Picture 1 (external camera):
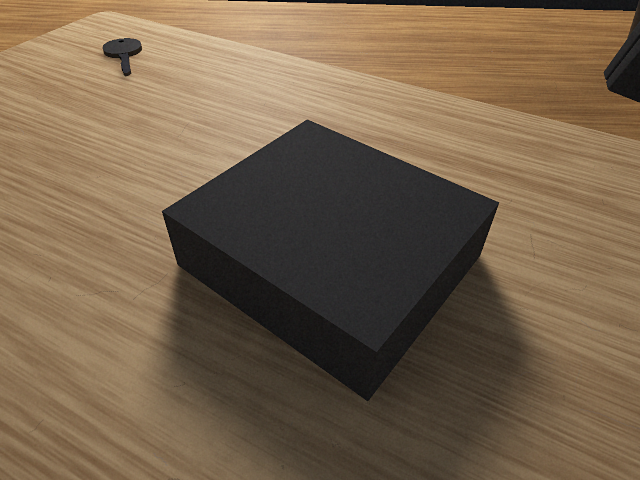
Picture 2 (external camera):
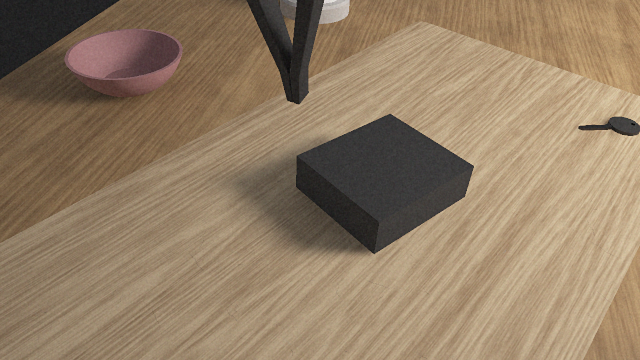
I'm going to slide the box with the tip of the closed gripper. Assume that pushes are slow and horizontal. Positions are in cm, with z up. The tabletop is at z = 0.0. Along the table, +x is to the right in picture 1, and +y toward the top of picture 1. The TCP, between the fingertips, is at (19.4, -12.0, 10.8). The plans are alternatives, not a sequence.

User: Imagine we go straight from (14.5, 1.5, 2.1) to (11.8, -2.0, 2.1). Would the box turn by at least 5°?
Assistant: Yes

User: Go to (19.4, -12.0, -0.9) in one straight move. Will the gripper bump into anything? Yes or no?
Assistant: Yes

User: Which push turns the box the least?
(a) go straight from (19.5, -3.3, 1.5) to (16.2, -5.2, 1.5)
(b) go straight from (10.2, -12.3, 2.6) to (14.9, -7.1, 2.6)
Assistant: (a)
